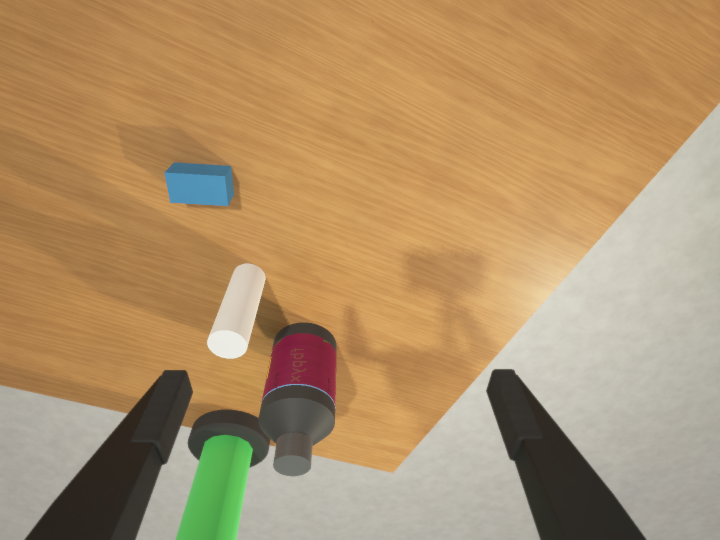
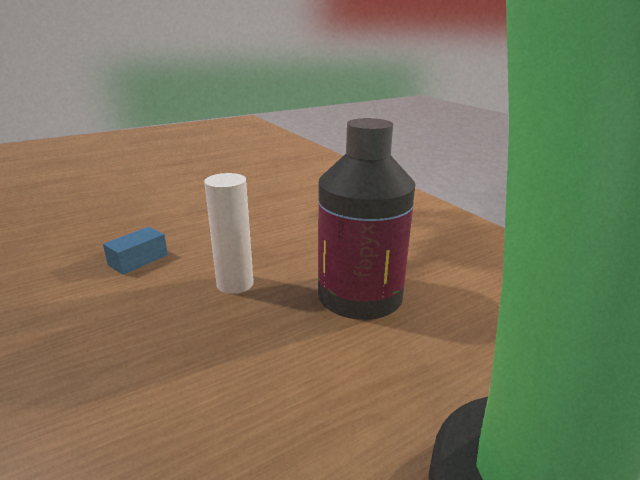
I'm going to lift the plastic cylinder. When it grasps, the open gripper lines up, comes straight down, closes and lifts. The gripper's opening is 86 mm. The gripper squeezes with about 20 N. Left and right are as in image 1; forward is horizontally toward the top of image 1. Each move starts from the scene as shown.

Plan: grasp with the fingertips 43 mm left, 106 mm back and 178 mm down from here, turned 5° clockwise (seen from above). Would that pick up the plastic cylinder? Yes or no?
No

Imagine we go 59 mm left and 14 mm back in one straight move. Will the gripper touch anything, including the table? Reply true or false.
false

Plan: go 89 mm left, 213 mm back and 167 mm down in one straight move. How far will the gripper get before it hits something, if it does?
About 224 mm

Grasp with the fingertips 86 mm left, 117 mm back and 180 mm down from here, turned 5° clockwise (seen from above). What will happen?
It's held firmly, and lifts cleanly.

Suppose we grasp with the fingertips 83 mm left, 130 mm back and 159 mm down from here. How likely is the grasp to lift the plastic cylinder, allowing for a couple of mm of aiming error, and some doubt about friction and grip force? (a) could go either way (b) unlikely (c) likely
b

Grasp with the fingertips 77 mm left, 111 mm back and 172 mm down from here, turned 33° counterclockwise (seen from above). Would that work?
Yes

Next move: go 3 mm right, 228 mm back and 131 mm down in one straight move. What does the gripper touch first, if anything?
The bottle

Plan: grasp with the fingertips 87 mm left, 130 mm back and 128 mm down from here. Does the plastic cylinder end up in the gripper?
No

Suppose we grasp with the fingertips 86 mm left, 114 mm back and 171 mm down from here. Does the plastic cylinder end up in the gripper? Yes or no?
Yes

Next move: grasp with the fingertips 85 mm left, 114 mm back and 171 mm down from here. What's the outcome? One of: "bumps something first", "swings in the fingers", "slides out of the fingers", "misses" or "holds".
holds

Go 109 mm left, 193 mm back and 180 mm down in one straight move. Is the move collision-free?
No.

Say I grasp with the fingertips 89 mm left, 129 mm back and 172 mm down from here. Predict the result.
It slips out as the fingers close.

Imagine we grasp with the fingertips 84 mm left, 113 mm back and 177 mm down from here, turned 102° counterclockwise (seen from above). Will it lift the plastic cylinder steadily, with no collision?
Yes

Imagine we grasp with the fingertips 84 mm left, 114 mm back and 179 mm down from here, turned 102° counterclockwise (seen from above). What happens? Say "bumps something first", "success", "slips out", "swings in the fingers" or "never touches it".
success
